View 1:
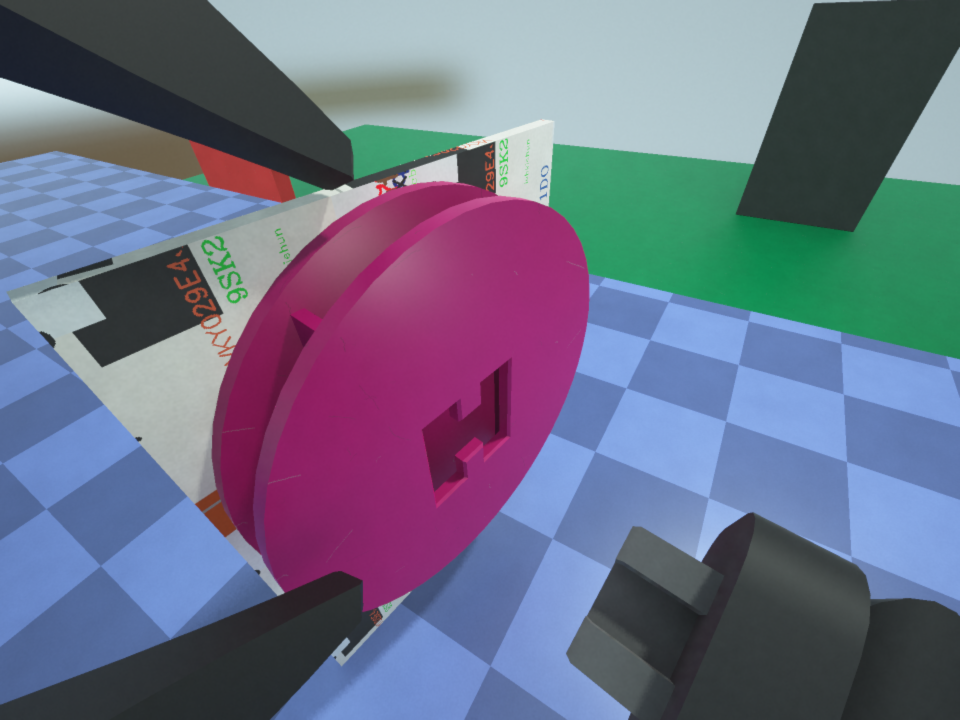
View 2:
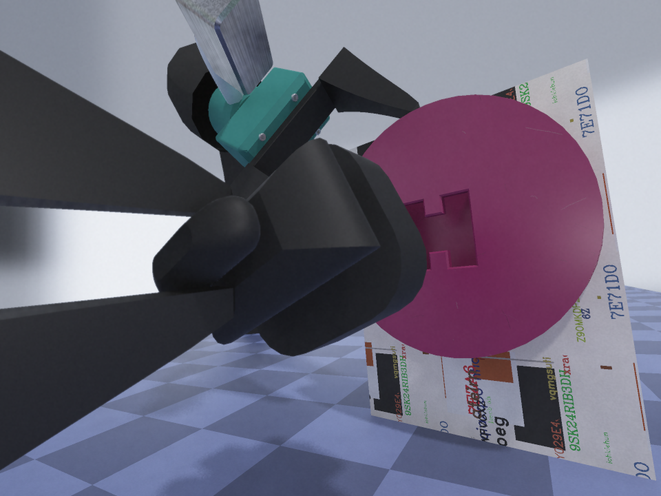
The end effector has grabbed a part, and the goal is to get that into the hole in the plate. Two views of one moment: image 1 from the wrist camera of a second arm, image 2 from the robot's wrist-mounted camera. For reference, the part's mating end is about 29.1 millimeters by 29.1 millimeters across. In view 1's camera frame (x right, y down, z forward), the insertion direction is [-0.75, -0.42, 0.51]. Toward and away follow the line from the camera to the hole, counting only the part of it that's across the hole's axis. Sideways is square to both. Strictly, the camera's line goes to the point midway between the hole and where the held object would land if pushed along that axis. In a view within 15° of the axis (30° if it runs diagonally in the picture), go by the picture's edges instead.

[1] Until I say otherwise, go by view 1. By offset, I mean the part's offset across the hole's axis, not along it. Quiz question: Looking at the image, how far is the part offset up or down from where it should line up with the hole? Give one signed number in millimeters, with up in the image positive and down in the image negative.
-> -13.3 mm

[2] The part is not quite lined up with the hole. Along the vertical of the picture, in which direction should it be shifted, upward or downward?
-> Upward
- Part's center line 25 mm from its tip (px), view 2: [319, 253]
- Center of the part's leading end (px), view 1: [601, 589]
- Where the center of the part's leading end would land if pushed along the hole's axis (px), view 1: [450, 475]

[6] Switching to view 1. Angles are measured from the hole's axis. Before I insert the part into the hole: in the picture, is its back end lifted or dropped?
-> Lifted

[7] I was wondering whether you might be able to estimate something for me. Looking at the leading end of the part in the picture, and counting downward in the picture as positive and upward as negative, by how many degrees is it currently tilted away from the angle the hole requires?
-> +2°

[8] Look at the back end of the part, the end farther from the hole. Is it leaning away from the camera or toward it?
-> Away

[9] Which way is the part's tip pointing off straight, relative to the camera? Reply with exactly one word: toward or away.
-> toward
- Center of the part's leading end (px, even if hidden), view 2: [361, 253]
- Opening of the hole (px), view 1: [473, 434]
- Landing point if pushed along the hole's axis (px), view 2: [416, 254]
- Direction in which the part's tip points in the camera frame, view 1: [-0.79, -0.40, 0.47]
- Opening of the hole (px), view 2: [435, 233]

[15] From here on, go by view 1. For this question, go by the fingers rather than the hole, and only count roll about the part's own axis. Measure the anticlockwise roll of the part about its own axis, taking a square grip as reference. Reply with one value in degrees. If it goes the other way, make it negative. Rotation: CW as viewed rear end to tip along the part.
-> 29
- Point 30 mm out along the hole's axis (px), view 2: [405, 228]
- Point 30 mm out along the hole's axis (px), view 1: [563, 493]
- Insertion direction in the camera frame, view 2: [0.64, 0.02, 0.77]
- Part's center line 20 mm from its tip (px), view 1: [691, 652]

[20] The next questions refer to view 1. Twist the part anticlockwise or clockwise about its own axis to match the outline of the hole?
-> Clockwise

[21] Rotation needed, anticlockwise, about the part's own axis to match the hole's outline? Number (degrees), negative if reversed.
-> -23
